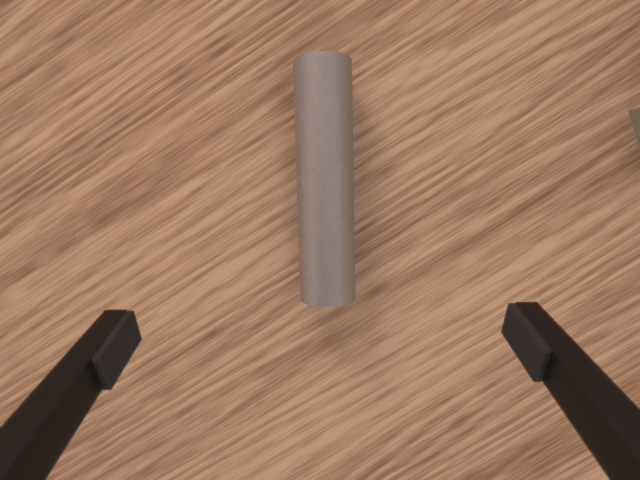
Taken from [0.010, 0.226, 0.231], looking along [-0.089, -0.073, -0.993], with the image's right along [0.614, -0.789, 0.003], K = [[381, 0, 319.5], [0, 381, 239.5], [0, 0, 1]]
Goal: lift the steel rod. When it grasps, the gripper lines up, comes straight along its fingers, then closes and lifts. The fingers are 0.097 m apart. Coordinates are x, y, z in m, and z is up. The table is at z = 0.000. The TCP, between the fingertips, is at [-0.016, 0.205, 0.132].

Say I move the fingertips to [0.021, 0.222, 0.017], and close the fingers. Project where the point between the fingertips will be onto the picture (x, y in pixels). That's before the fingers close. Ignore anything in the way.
[336, 183]

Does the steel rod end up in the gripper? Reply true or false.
true
